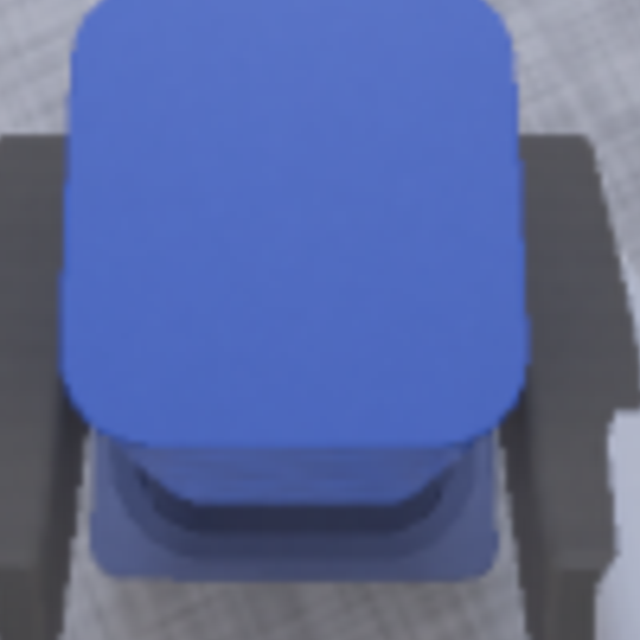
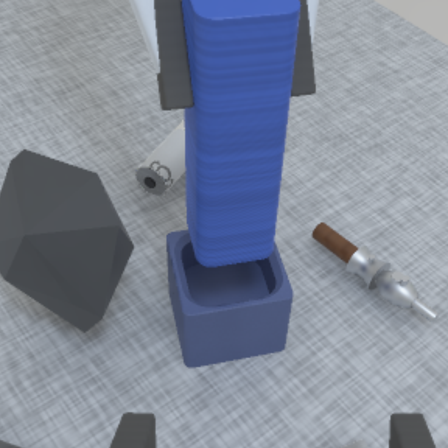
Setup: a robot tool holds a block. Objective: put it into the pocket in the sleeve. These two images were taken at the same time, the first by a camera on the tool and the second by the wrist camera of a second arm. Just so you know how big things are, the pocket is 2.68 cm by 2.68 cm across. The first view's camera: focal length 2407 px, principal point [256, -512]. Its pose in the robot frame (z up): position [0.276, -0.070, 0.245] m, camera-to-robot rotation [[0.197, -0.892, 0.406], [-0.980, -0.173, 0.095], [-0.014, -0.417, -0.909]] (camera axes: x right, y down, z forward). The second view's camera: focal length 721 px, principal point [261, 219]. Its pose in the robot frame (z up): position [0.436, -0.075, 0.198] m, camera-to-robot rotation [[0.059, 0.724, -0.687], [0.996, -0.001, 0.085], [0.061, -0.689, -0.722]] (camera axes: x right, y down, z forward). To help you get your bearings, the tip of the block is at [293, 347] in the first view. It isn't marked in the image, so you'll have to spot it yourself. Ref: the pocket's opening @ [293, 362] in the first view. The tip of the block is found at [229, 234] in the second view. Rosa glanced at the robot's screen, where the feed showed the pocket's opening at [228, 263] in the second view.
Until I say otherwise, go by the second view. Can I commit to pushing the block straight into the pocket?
Yes. It's lined up and straight, so slide it straight in.
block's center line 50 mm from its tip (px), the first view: [293, 271]
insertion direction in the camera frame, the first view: [0.01, 0.42, 0.91]
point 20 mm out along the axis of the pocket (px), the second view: [230, 218]
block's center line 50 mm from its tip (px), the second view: [235, 96]
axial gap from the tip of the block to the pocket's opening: 13.4 mm
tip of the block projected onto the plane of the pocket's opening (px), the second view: [228, 263]
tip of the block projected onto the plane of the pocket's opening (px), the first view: [293, 362]
